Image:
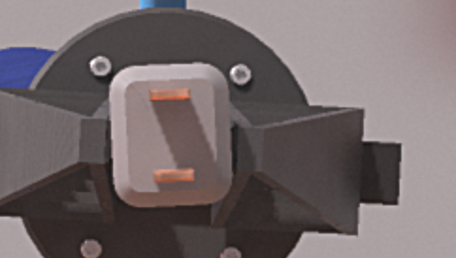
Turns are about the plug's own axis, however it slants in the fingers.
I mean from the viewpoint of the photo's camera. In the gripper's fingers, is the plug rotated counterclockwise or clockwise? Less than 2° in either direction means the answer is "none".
Counterclockwise
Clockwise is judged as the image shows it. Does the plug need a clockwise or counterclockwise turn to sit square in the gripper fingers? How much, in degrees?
Clockwise, 6°
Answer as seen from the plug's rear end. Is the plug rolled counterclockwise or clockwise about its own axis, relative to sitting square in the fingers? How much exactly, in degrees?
Clockwise, 6°
